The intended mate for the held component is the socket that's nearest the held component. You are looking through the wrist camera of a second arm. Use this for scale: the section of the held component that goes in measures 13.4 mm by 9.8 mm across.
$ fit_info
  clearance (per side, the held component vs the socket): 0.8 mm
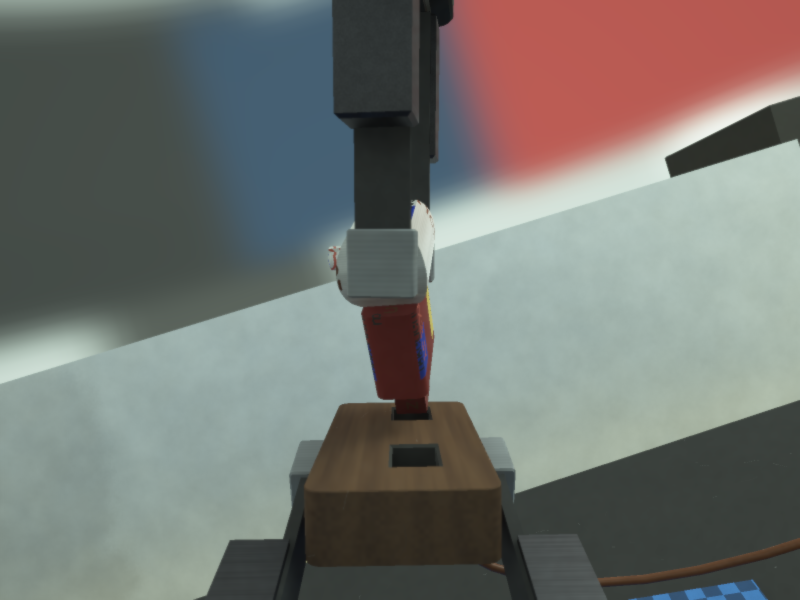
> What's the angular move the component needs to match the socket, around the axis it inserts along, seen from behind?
9 degrees counterclockwise
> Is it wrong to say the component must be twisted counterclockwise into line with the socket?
No
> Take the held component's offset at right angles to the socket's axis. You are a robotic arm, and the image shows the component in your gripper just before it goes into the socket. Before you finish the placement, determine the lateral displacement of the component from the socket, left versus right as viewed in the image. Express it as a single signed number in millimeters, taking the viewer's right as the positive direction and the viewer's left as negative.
+0.9 mm
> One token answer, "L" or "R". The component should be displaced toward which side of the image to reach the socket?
L
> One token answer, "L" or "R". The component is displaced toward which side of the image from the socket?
R
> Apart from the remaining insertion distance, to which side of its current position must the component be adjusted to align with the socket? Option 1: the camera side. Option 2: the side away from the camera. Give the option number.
1
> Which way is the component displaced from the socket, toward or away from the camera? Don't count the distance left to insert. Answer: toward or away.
away
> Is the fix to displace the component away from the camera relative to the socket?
No
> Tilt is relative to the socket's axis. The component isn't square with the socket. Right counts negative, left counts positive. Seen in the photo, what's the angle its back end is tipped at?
7°
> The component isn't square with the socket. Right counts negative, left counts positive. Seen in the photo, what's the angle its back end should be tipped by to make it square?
-7°
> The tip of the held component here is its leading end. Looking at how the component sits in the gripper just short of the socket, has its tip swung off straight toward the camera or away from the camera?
Its tip has swung 24° away from the camera.
